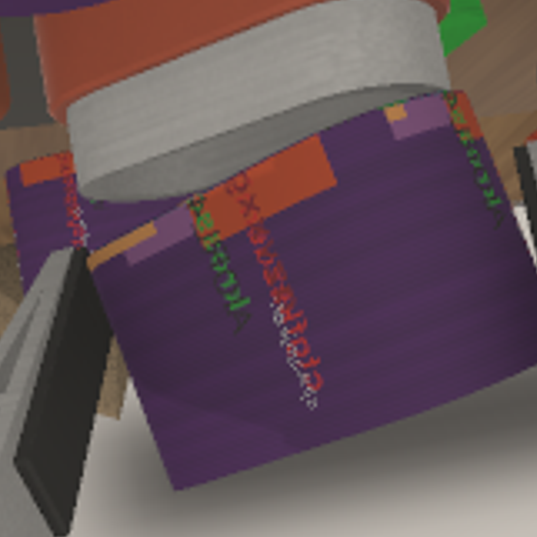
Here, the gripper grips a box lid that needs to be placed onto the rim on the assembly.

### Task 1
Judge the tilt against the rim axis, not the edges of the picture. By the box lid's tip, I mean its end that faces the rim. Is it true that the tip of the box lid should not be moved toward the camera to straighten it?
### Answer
Yes
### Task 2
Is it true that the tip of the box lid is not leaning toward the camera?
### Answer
No
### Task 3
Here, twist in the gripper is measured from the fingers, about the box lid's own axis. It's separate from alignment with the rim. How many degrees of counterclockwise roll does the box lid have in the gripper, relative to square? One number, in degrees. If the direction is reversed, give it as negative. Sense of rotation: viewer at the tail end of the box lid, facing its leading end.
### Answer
+30
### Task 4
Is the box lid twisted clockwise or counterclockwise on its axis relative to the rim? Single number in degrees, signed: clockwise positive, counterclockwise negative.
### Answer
-8
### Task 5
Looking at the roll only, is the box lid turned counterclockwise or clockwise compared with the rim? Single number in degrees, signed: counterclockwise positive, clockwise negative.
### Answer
+8
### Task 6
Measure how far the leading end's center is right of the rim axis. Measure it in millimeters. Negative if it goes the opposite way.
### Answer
0
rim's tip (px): (259, 148)
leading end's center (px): (266, 181)
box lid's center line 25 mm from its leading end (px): (344, 381)
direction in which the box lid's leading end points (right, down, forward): [-0.37, -0.93, 0.06]
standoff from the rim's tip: 4 mm
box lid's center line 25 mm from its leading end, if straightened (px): (306, 392)
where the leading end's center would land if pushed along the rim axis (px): (260, 148)
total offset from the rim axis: 0 mm
